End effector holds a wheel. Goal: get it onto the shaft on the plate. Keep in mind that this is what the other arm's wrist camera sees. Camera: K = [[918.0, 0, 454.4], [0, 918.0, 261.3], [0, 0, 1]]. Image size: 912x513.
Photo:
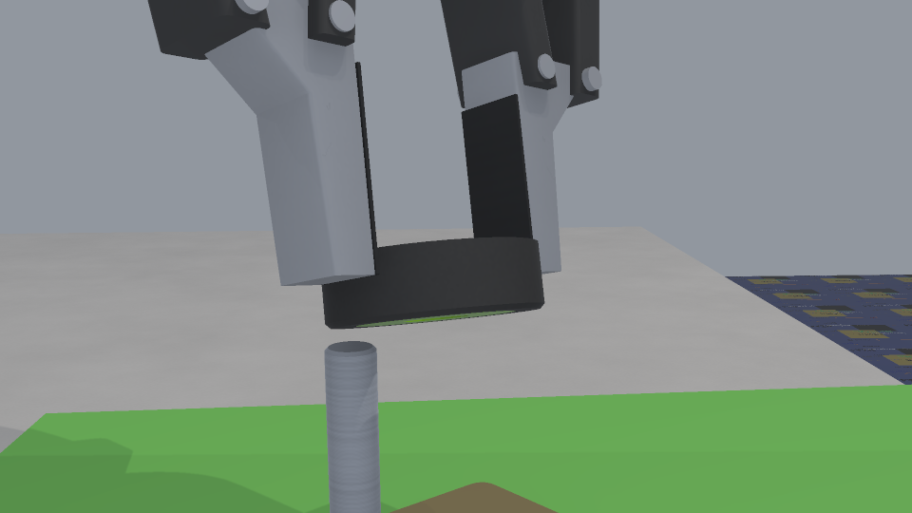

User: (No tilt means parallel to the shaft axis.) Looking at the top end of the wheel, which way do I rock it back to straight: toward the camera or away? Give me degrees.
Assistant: Toward the camera, 14°
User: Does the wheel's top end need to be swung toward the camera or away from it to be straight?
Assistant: The top end needs to be swung toward the camera.
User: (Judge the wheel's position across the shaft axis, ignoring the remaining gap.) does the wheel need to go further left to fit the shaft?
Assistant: yes
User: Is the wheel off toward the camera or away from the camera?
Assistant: toward the camera
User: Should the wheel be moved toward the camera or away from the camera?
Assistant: away from the camera
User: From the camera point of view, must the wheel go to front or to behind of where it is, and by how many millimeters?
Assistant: To behind, 1.4 mm
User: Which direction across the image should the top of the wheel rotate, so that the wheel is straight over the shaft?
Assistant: Right
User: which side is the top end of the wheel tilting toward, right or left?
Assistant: left
